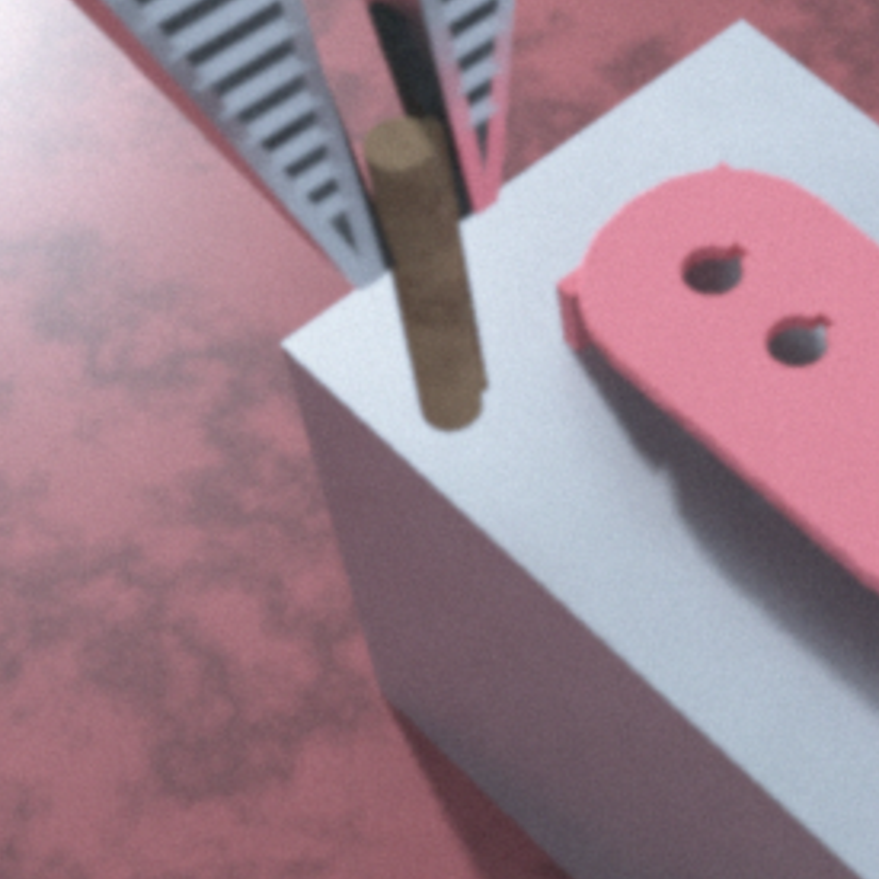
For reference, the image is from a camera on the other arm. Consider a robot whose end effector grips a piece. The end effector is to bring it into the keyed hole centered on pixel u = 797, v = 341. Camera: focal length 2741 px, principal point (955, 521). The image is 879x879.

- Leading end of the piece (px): (451, 407)
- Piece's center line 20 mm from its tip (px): (432, 309)
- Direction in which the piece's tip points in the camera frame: [-0.04, 0.54, 0.84]
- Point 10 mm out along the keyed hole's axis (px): (796, 293)
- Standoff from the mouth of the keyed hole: 1.6 mm
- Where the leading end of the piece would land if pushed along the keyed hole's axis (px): (453, 415)
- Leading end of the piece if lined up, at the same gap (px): (797, 333)

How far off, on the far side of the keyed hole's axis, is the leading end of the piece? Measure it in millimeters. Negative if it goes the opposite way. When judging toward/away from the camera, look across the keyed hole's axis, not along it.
-6.1

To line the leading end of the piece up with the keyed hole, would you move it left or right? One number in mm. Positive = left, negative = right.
-43.6

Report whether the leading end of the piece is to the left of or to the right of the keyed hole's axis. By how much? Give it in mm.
43.6 mm left

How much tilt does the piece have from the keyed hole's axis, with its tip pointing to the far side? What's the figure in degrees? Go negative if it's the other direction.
0
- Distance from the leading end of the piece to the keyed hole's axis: 44.0 mm
